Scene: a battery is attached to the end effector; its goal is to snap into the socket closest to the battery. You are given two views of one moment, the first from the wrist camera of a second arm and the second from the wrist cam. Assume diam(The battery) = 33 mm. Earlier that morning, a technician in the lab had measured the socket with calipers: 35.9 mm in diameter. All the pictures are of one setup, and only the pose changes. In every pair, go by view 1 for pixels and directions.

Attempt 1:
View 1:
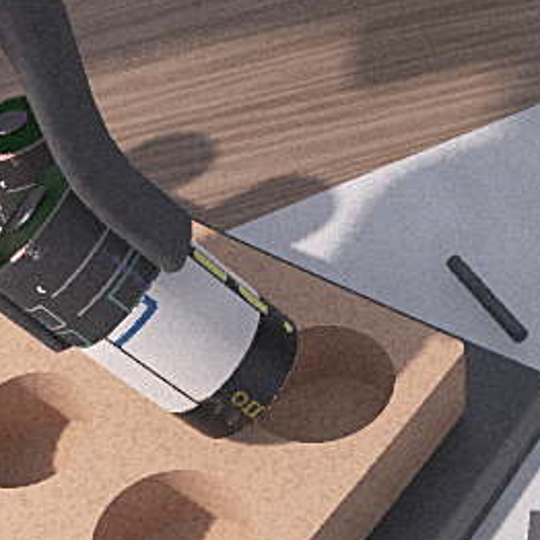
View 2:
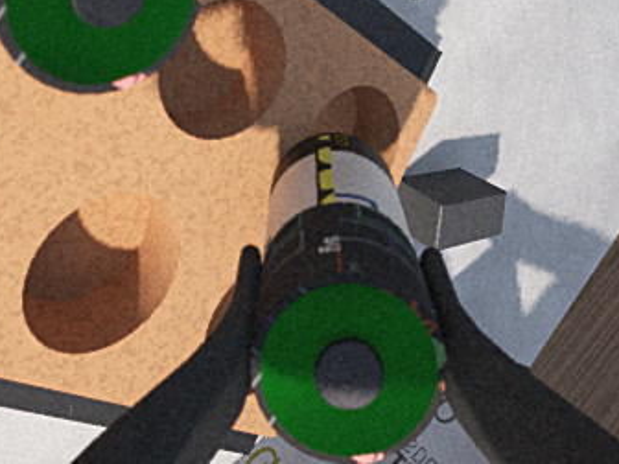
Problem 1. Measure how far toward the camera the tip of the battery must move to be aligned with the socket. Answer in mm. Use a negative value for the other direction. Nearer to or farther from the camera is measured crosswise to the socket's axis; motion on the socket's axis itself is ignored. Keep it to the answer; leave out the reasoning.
-1.4
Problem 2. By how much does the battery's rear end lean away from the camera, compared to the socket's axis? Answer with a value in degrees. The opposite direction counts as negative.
11
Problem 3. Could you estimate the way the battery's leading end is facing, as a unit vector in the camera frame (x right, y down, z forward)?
[0.64, 0.61, 0.46]

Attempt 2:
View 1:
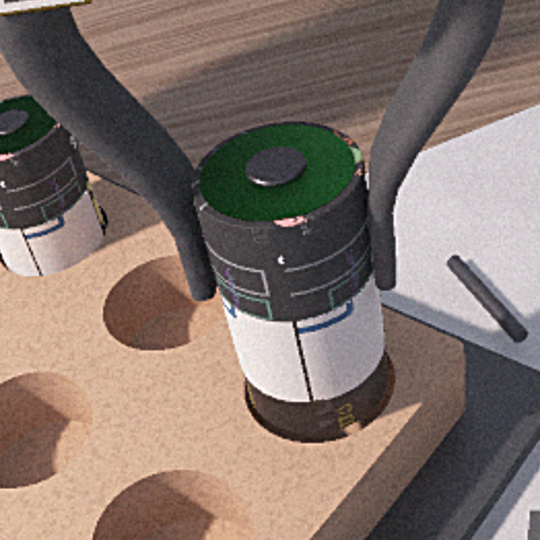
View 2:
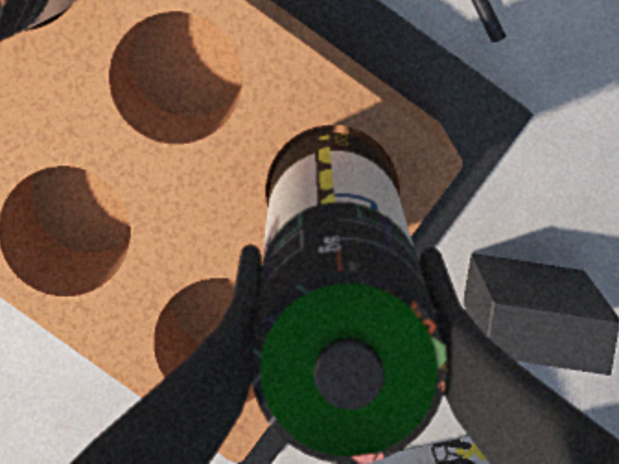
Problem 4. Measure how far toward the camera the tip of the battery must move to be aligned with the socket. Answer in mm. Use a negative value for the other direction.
0.0
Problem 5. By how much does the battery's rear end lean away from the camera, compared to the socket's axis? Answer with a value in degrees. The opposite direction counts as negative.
0
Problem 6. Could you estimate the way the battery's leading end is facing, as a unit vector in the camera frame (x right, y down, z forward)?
[0.09, 0.78, 0.62]

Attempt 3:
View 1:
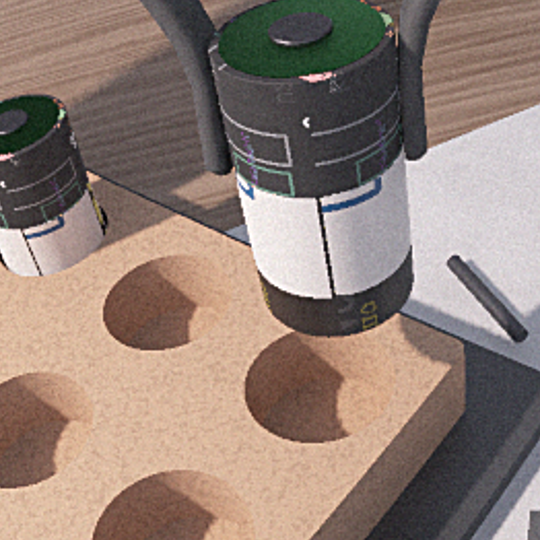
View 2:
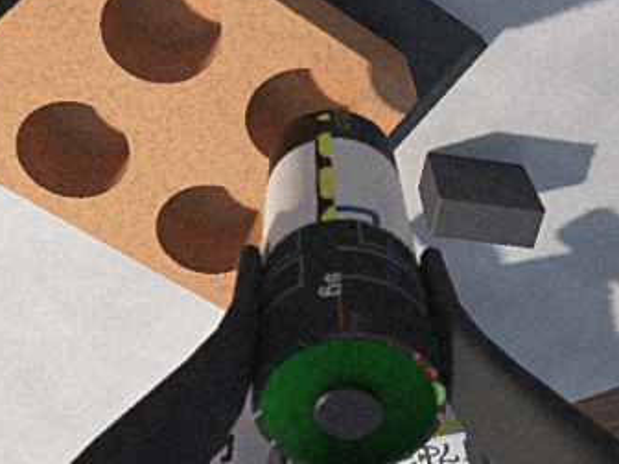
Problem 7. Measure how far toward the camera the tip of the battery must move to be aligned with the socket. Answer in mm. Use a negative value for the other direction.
4.4
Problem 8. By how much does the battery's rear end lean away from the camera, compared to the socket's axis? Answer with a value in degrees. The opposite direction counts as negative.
0
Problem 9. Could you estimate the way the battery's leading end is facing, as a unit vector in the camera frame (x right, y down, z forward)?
[0.08, 0.78, 0.62]

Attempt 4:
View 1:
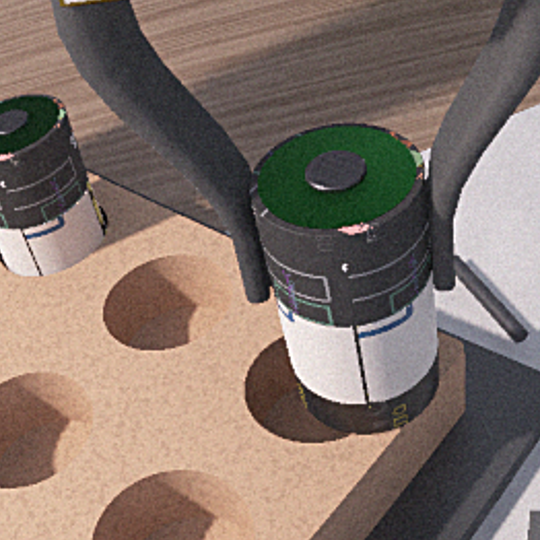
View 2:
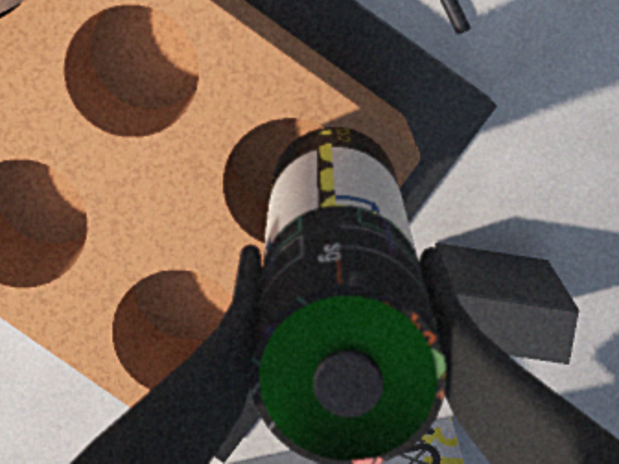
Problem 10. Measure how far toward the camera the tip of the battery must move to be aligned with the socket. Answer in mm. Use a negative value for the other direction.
-1.9
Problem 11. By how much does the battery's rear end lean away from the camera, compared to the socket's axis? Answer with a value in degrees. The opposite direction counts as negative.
-2
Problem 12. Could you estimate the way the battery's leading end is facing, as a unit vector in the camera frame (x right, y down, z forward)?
[0.10, 0.76, 0.64]
